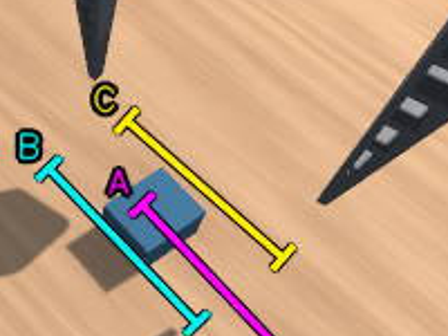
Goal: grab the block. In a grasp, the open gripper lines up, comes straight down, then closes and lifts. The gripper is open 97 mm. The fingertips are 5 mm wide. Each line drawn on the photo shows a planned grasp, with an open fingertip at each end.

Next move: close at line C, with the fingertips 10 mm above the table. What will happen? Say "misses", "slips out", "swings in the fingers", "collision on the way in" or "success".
misses
